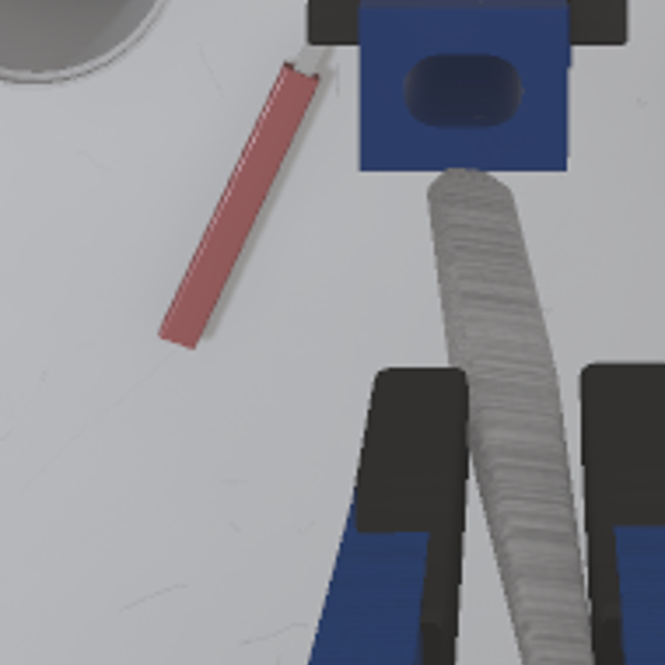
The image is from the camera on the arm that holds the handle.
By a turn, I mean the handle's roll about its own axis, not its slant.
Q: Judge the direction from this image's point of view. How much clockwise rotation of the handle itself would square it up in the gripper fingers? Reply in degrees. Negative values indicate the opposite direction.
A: -13.6

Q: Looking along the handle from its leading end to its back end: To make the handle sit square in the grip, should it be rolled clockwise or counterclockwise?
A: clockwise
